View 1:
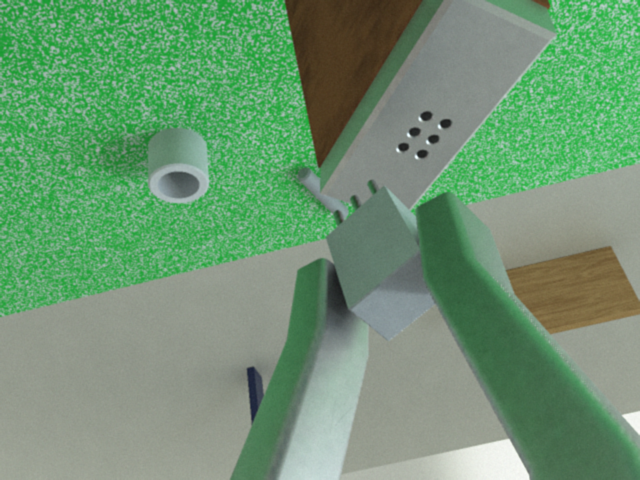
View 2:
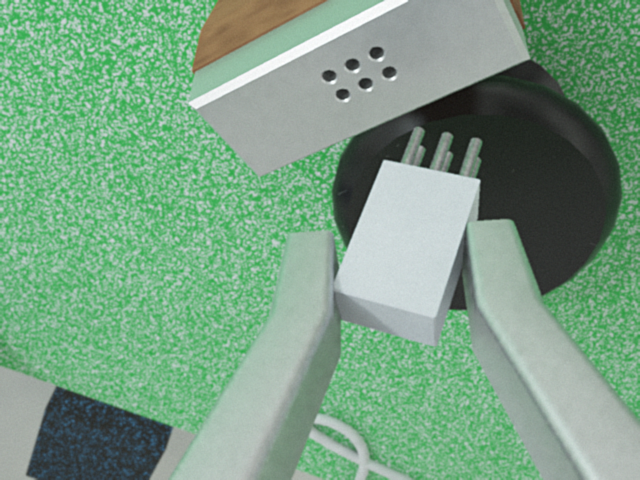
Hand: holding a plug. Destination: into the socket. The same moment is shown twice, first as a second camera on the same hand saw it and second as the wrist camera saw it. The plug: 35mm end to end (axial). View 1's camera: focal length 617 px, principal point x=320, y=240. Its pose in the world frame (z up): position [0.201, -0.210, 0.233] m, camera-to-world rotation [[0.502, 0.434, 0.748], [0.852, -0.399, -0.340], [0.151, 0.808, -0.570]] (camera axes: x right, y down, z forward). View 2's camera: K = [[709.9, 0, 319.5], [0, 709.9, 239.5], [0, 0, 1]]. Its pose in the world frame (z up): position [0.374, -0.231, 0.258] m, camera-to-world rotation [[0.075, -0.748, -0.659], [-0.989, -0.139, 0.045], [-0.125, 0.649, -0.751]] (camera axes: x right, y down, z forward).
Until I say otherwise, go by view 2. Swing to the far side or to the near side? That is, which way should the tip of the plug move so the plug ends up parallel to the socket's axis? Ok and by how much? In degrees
8 deg to the far side
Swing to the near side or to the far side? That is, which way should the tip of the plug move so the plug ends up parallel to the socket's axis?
far side
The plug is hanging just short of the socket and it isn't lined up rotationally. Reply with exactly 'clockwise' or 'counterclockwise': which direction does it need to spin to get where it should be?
counterclockwise
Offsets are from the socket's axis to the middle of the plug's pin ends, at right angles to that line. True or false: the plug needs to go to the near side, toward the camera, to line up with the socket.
True
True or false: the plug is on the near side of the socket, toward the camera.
False
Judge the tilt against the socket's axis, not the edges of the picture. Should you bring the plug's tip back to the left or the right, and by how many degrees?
The left, 21°
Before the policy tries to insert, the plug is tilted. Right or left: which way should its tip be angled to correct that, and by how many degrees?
Left, 21 degrees
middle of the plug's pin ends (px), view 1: x=361, y=206
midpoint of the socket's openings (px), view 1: x=424, y=136
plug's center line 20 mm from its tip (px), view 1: x=383, y=252
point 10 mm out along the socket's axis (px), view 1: x=428, y=166
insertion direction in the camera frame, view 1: [0.02, -0.77, 0.64]
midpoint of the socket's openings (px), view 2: x=359, y=75
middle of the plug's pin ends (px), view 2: x=447, y=145
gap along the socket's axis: 16.1 mm
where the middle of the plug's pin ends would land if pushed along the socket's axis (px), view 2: x=439, y=88
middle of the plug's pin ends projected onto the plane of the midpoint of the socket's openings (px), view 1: x=360, y=156
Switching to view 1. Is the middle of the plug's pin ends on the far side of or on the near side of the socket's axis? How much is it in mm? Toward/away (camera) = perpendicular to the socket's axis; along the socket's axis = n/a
4.4 mm to the far side
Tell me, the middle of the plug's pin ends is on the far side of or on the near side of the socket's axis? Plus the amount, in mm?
4.4 mm to the far side
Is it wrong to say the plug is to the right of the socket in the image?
Yes
